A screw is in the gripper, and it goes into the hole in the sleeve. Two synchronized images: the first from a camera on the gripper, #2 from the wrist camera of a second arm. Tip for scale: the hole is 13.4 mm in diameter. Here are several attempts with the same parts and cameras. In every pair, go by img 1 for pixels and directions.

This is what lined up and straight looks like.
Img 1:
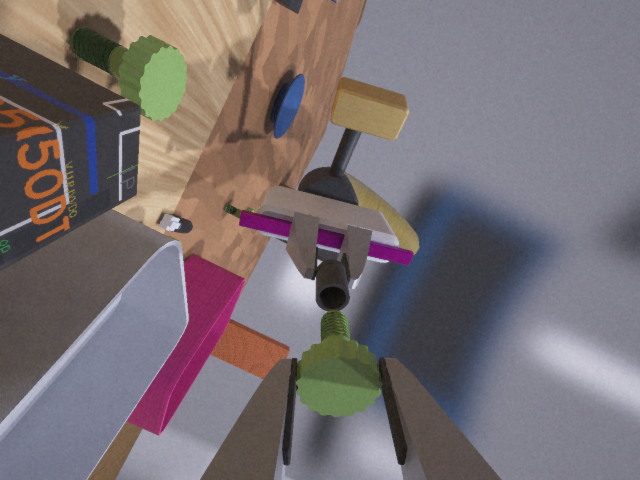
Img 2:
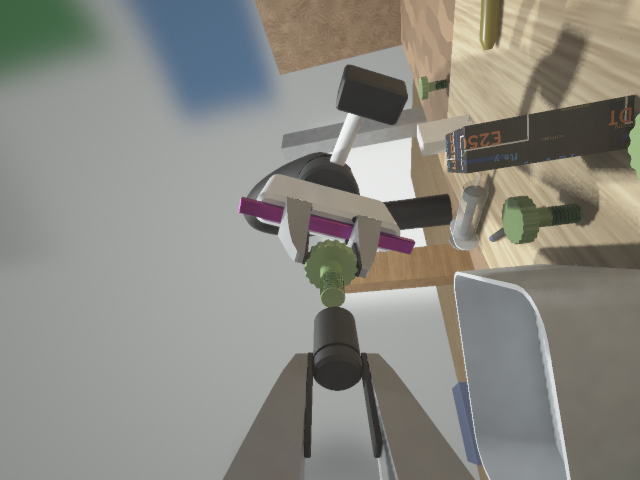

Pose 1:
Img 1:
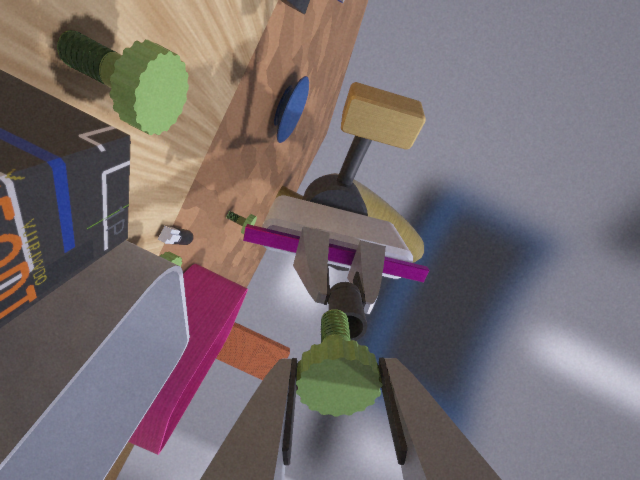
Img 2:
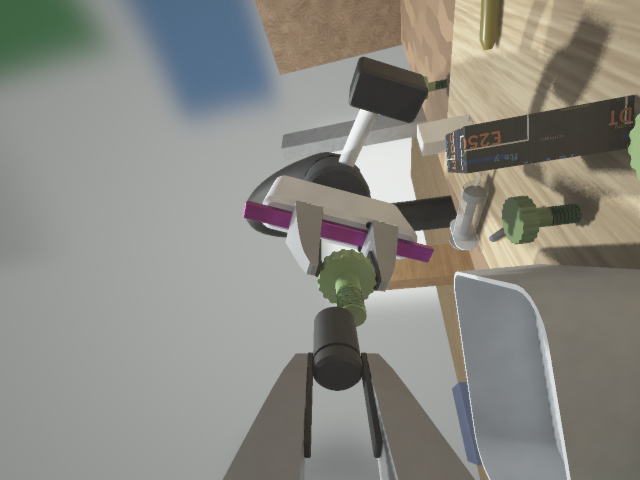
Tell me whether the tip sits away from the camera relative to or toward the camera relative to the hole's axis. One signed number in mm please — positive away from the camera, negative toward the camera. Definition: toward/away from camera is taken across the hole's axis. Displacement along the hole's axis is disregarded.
-5.5

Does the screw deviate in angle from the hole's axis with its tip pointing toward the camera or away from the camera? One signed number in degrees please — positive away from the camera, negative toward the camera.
-1
